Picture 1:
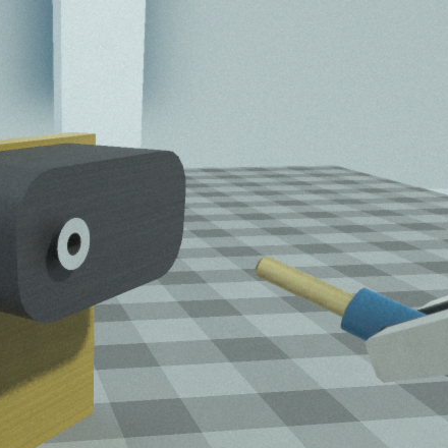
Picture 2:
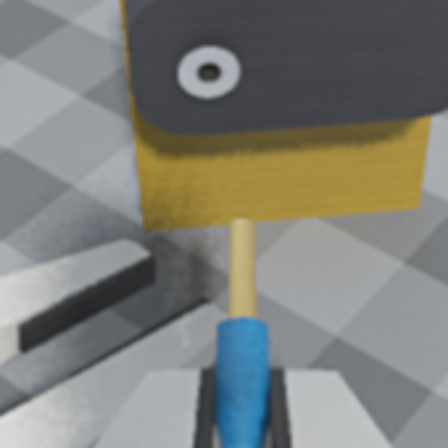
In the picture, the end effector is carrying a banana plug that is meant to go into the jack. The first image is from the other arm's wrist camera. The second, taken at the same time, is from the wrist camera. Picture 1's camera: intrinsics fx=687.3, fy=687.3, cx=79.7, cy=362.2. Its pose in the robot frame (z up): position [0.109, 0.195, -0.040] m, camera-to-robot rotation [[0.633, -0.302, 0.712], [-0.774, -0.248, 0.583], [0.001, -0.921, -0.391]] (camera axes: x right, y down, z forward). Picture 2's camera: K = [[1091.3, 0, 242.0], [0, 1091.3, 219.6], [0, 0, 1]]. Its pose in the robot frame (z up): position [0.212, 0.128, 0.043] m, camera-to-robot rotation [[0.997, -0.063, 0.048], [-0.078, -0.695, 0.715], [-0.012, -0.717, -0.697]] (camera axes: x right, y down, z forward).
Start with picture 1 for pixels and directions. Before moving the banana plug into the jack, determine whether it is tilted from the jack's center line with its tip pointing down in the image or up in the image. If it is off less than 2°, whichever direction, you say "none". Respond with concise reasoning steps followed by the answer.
Tip at [260, 265]
20 mm back along its center line: [365, 314]
If it were straight, that would be at [377, 285]
The difference has a component of 30.8 px down in the image
At about 6.35 px/mm, that's 30.8 / 6.35 = 4.9 mm
Its tail end leans asin(4.9 / 20) = 14° that way, so its tip points up in the image
So: up
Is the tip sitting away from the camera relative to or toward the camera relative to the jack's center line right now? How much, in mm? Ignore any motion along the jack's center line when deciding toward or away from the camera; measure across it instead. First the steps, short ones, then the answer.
Picture 1: tip at [260, 265], jack at [74, 244]
Picture 2: tip at [242, 222], jack at [209, 72]
Let g be the gap along the axis, d the offset away from picture 1's camera, and s the offset downward in picture 1
s ≈ -2.1 mm
In picture 1 it looks 32.9 mm out along the axis: 0.8 g + 0.6 d + 0.01 s = 32.9
In picture 2 it looks 1.9 mm across the axis (right is positive): 0.94 d - 0.35 s = 1.9
Solving: g = 40.2 mm, d = 1.2 mm
So: away, 1.2 mm
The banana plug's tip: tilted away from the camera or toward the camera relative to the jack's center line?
away
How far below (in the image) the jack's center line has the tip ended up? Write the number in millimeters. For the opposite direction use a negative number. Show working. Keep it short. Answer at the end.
Tip at [260, 265], jack at [74, 244]
Gap along the axis ≈ 40.3 mm
Pushed straight in, it lands at [79, 234]
Its miss has a component of 10.4 px up in the image
Scale that way ≈ 4.87 px/mm
Offset = 10.4 / 4.87 = 2.1 mm
So: -2.1
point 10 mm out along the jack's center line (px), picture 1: [113, 251]
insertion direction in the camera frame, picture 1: [-0.79, -0.24, 0.56]
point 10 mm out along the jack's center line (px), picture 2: [213, 107]
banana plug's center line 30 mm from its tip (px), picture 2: [242, 408]
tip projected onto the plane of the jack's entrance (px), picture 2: [218, 64]
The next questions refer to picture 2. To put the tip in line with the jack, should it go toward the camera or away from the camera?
away
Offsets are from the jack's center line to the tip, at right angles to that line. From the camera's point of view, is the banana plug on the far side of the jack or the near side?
The near side
